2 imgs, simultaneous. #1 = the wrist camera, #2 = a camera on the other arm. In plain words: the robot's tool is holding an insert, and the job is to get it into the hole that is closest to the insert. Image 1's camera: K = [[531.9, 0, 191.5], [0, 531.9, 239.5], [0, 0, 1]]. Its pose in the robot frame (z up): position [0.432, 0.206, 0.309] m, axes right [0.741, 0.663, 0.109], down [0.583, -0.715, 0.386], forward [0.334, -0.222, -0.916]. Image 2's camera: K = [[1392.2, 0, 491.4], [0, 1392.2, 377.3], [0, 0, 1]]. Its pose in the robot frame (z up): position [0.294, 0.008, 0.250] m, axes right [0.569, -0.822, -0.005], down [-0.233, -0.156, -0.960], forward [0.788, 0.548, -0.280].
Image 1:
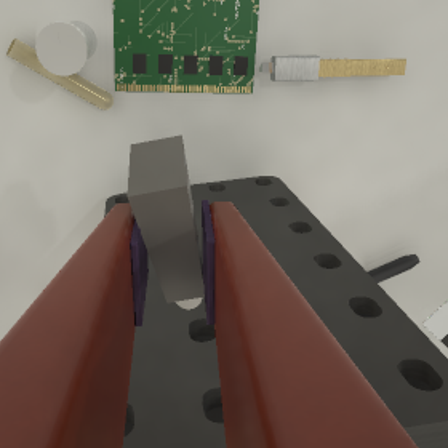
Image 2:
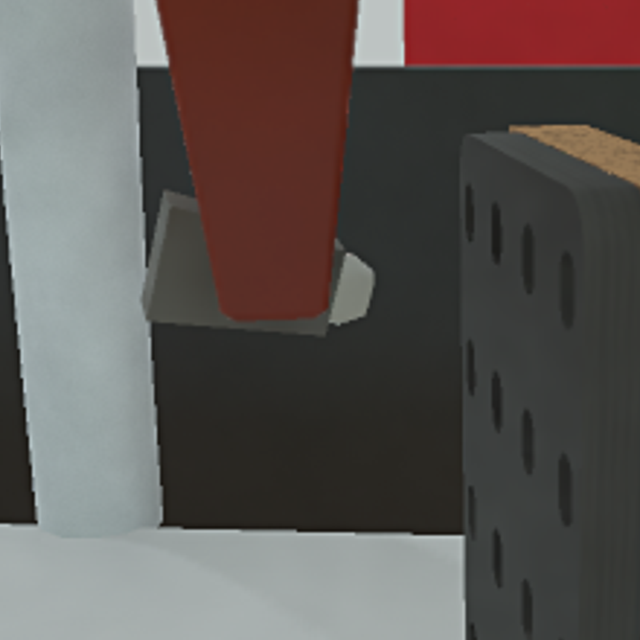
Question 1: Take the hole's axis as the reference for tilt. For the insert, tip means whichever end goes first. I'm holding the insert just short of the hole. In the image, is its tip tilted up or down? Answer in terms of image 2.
Down
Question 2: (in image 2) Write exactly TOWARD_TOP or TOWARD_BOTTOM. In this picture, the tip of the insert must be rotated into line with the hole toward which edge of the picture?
TOWARD_TOP
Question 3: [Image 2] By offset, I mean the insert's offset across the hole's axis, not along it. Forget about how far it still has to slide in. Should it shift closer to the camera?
No
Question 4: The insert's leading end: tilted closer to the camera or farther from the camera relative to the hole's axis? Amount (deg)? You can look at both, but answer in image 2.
9.5° farther
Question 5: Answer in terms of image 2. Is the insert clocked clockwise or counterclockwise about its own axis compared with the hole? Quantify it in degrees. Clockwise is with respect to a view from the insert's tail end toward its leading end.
4.9° clockwise
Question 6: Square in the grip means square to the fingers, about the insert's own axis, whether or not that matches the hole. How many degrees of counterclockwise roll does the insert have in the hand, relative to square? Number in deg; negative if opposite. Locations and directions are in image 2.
2.0
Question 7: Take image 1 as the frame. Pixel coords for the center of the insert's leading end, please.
x=189, y=296
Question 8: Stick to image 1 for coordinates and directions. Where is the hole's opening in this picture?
x=220, y=404
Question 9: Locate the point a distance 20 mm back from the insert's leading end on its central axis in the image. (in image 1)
x=173, y=233
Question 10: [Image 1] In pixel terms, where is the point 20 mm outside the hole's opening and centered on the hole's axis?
x=214, y=340
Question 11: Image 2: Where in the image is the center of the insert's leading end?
x=366, y=293
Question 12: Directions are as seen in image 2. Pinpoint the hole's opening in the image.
x=528, y=259
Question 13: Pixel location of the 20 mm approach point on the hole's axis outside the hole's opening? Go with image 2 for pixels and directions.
x=422, y=264
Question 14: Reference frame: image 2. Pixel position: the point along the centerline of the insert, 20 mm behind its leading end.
x=258, y=273
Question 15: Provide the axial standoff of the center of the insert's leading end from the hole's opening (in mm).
31.2
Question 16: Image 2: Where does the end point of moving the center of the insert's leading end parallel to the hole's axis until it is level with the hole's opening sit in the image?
x=534, y=284
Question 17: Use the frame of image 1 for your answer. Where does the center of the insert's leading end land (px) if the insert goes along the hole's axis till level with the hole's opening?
x=200, y=397
